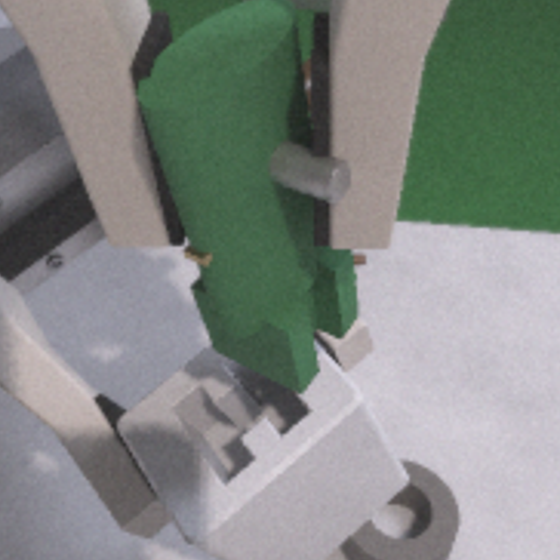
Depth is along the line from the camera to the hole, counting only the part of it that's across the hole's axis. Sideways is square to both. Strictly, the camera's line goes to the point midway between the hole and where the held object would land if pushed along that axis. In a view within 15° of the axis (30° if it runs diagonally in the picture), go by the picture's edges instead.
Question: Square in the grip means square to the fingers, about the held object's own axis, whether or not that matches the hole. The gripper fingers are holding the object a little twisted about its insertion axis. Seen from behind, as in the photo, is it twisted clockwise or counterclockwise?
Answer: Clockwise
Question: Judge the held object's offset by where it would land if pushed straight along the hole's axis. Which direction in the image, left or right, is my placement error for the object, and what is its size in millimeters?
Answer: Right, 16 mm
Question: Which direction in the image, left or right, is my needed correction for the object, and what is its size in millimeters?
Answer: Left, 16 mm
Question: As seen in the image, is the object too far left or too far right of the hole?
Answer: Too far right
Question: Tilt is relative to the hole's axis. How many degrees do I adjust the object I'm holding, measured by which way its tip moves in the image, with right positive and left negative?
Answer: 12°
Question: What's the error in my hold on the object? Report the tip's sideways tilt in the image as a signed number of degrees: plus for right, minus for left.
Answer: -12°
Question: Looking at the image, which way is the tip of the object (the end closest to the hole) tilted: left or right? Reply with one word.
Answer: left
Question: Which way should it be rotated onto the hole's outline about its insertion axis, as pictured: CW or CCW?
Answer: CW
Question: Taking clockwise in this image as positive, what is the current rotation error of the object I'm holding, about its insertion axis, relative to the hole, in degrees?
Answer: -22°
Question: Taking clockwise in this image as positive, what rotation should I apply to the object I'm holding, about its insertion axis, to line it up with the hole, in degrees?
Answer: +22°
